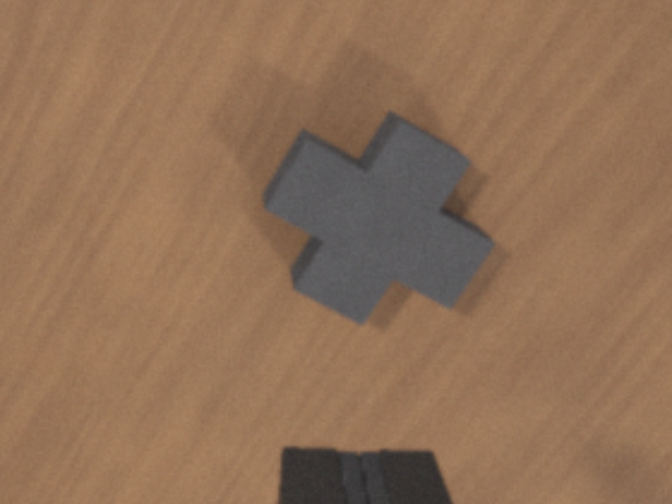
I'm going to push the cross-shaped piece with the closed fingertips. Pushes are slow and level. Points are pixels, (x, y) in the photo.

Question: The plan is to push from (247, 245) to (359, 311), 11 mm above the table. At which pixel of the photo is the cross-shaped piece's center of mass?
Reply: (376, 218)

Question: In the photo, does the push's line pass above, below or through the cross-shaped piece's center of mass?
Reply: Below it

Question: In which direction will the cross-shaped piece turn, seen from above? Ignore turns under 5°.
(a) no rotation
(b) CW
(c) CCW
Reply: c
